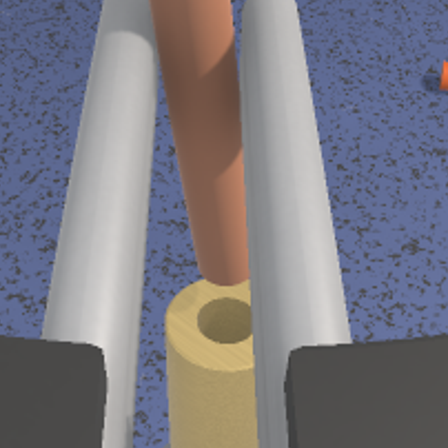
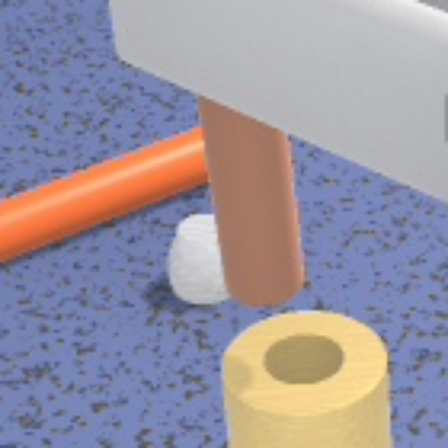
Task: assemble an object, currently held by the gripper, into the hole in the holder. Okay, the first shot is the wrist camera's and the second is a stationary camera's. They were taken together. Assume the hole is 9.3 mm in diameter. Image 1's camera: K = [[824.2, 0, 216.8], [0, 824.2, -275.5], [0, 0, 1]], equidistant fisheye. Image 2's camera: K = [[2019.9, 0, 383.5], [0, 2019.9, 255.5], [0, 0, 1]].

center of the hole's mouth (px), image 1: (227, 320)
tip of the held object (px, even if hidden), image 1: (228, 264)
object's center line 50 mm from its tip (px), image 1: (193, 26)
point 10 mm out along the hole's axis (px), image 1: (229, 285)
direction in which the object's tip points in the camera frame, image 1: [0.09, 0.94, 0.33]
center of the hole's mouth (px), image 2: (303, 359)
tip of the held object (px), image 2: (264, 283)
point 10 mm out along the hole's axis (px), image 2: (298, 288)
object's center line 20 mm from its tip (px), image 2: (246, 146)
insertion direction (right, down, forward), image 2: [0.04, 0.81, 0.58]
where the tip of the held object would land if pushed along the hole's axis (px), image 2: (270, 341)
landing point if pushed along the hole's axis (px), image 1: (226, 294)

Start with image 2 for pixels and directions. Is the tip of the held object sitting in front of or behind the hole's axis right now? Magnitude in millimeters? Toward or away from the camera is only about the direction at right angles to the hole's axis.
behind, 4 mm

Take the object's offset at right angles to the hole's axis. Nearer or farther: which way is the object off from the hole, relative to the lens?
Farther

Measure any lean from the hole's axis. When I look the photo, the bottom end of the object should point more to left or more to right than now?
left

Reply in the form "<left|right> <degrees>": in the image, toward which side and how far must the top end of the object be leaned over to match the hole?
right 1.7

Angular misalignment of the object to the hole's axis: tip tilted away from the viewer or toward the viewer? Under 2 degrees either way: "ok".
away

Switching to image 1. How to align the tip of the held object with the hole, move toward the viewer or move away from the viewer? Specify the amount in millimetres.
toward, 5 mm

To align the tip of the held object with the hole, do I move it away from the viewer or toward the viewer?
toward
